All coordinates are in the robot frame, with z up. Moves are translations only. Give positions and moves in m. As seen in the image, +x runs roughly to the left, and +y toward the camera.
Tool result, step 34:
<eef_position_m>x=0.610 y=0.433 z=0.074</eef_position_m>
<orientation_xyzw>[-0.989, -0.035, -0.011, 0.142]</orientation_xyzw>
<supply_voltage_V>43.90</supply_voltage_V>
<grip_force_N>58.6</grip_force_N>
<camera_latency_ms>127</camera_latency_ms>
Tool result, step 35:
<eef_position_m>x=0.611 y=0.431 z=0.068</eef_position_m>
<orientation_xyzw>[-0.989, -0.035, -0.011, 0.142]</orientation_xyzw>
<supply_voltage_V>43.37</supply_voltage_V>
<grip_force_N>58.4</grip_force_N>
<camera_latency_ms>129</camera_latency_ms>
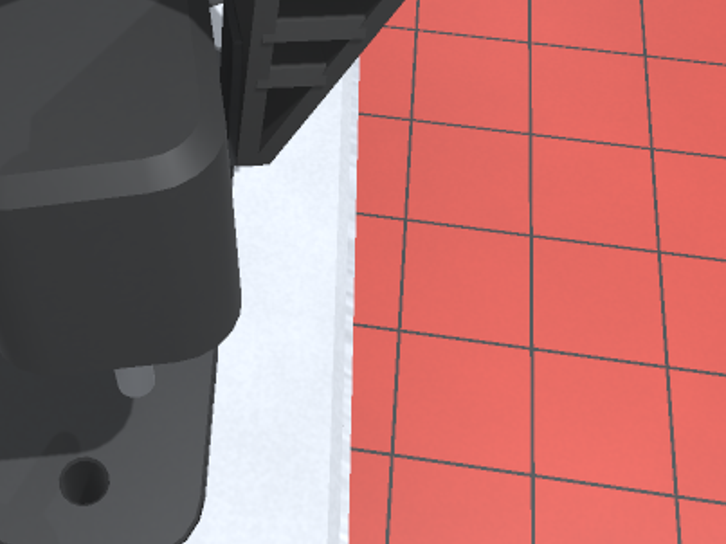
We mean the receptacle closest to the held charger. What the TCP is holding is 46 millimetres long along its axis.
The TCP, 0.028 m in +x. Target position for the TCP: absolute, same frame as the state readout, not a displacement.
x=0.639 y=0.431 z=0.068
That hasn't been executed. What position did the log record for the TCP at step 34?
x=0.610 y=0.433 z=0.074
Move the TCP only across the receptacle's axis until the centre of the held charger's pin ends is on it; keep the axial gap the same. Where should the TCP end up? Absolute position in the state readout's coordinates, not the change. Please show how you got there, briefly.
Now at x=0.611 y=0.431 z=0.068
Move by x=0.006 y=0.005 z=0.000
x: 0.611 + 0.006 = 0.617
y: 0.431 + 0.005 = 0.436
z: 0.068 + 0.000 = 0.068
Answer: x=0.617 y=0.436 z=0.068
